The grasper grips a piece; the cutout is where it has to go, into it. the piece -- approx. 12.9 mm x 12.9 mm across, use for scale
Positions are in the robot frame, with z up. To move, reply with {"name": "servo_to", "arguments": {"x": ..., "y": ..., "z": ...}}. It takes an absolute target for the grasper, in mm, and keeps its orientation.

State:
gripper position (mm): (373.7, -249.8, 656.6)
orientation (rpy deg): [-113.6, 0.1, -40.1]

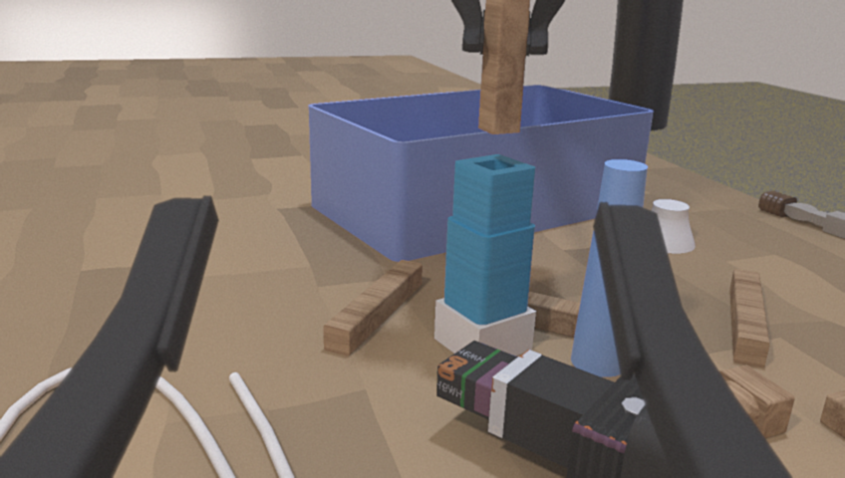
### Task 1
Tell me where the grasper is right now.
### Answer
(373.7, -249.8, 656.6)
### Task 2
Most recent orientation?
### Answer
[-113.6, 0.1, -40.1]
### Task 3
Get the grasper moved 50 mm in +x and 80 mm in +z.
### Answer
{"name": "servo_to", "arguments": {"x": 423.7, "y": -249.8, "z": 736.6}}
